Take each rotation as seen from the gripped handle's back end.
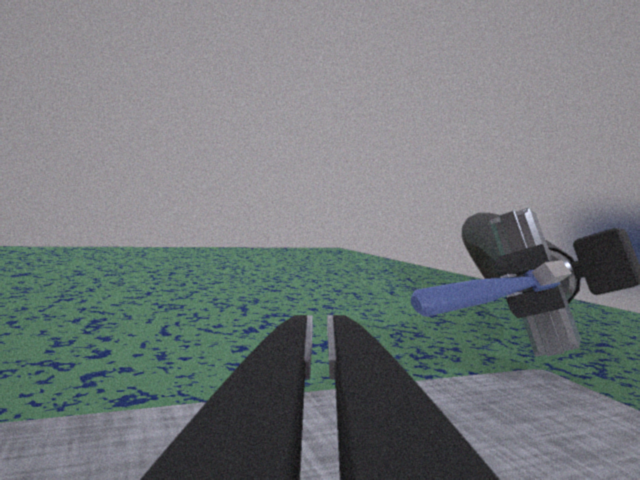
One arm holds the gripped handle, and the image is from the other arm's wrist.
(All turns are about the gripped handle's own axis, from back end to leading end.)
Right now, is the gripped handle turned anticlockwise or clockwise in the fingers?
Clockwise

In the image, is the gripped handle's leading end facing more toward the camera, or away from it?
Toward
